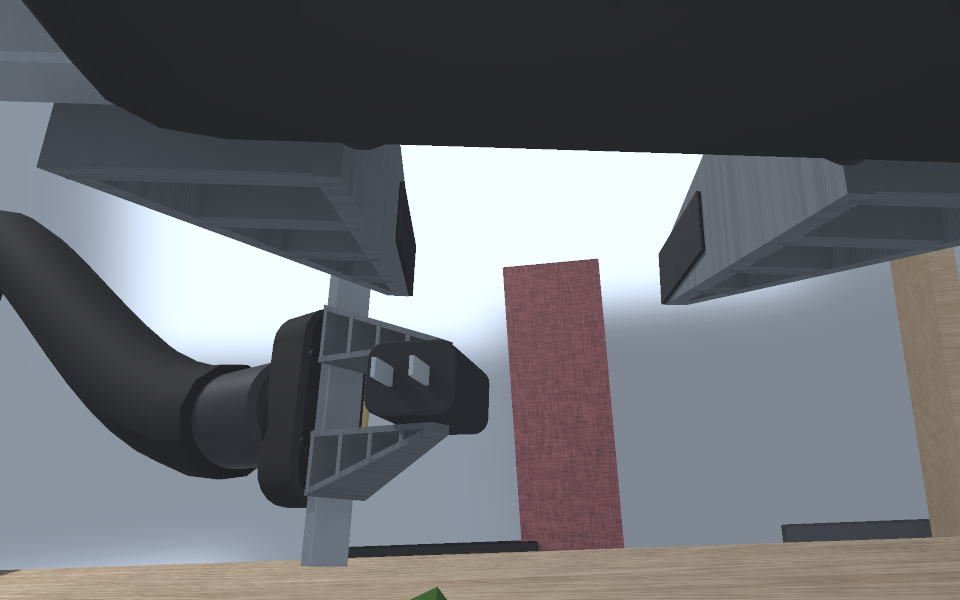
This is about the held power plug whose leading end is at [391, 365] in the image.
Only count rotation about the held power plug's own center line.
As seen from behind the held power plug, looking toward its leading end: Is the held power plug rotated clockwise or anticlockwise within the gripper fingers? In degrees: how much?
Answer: 0 degrees
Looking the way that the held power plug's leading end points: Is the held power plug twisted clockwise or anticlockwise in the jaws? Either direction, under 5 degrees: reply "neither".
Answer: neither
